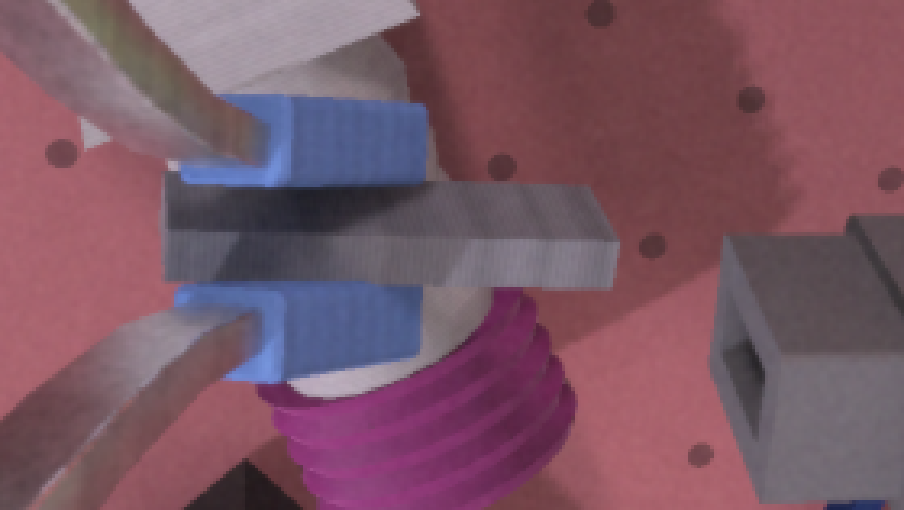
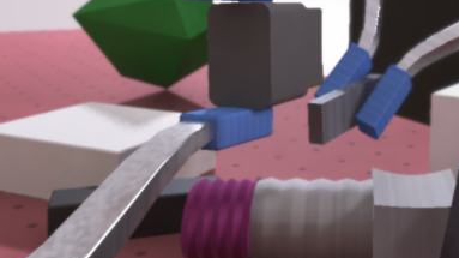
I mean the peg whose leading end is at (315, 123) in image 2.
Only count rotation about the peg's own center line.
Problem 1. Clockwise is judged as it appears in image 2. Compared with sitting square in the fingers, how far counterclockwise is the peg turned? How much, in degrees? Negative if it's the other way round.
23
